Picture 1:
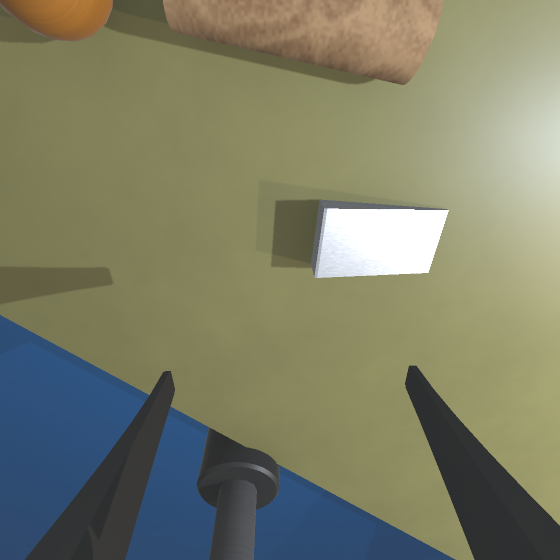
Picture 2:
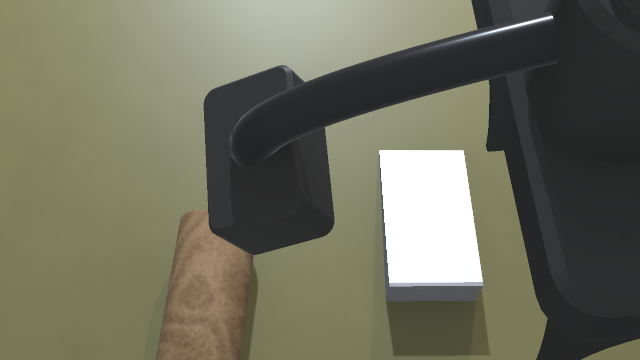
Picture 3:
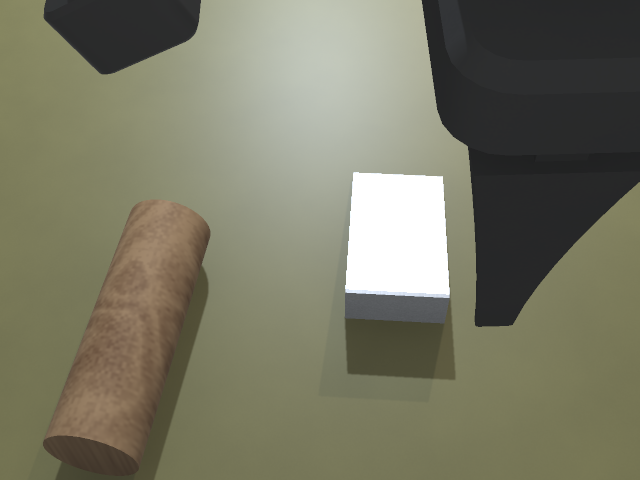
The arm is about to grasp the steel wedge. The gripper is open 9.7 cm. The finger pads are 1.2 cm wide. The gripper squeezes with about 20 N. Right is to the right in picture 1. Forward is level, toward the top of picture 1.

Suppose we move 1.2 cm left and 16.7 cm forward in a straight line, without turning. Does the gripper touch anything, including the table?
No.
